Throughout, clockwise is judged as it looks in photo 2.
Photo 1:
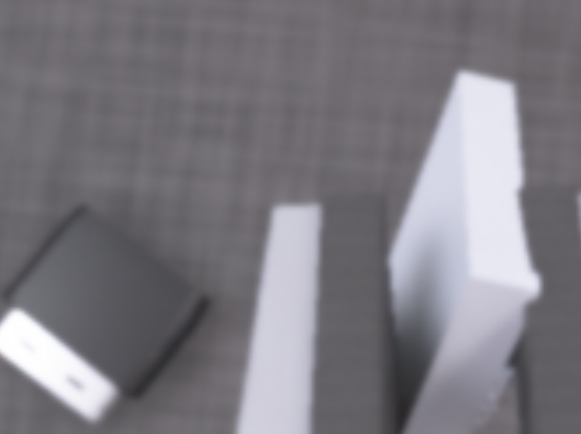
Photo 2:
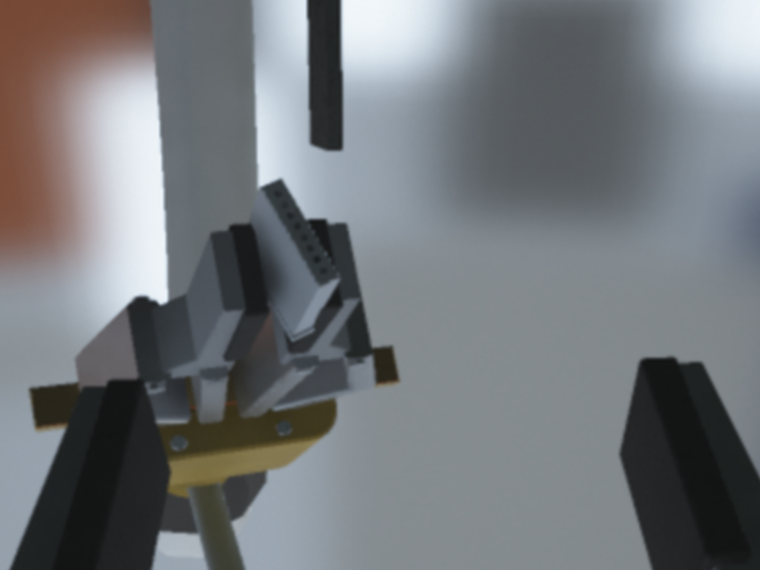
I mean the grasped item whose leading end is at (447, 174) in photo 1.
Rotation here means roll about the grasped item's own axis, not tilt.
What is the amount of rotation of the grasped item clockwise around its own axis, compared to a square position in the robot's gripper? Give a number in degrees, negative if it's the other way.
-19
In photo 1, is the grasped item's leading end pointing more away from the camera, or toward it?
Away
